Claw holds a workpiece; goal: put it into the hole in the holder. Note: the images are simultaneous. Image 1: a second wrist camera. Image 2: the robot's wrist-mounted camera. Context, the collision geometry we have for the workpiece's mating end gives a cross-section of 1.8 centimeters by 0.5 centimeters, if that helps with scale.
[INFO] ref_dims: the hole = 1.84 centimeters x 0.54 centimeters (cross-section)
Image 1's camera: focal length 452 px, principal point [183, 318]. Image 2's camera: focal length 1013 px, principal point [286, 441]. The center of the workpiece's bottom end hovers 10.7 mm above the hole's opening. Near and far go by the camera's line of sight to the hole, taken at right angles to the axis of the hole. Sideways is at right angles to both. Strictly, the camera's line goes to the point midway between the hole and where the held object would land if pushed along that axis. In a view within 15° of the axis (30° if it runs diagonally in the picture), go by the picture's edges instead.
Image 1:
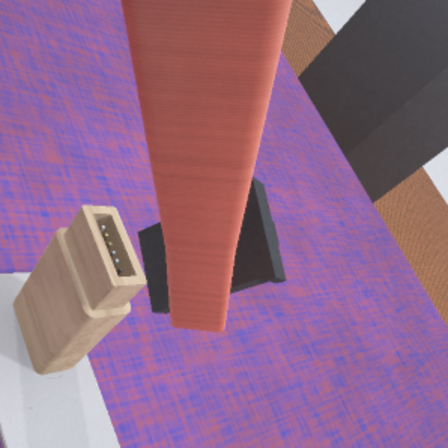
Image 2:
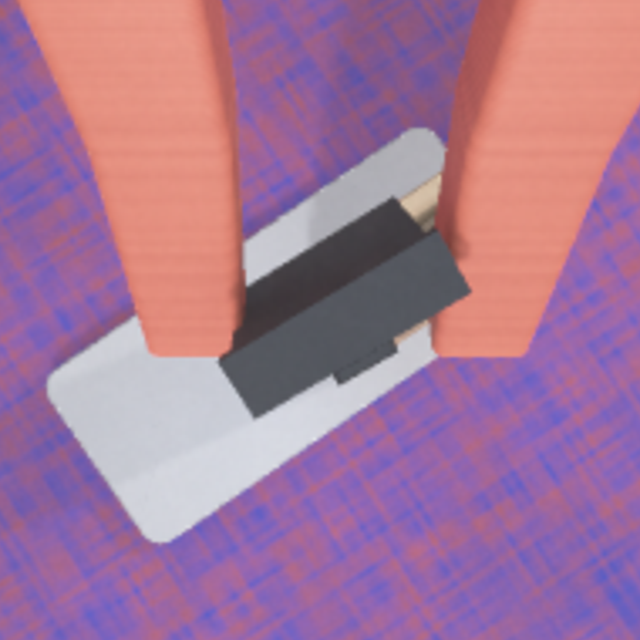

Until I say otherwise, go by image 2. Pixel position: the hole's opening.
[441, 227]
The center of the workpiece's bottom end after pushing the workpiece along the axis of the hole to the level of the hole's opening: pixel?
[321, 283]
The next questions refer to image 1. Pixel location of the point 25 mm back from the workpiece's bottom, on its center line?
[255, 234]
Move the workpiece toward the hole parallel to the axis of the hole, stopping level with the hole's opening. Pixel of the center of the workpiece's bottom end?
[127, 297]
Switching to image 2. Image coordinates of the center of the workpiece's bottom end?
[329, 263]
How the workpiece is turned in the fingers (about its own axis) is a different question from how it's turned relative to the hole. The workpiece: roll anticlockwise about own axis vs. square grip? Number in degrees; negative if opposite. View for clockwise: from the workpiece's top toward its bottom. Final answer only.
+32
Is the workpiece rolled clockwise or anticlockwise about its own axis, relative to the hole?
clockwise
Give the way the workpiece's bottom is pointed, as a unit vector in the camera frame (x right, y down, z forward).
[0.00, -0.34, 0.94]
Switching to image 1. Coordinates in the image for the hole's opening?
[114, 244]
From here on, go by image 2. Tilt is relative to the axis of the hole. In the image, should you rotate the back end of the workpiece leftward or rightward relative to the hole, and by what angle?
Rightward, 2°
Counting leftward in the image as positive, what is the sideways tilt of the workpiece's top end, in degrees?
2°
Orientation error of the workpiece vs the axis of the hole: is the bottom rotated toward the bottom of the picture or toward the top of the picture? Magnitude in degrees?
up, 22°
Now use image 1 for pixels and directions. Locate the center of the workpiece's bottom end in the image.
[151, 273]
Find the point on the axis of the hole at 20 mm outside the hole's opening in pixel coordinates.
[156, 191]
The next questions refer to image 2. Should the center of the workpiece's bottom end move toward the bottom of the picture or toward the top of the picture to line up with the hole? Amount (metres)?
up, 0.0064 m
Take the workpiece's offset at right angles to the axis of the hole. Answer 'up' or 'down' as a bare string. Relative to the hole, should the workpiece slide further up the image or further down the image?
up
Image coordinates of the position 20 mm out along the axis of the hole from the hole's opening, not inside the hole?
[481, 176]
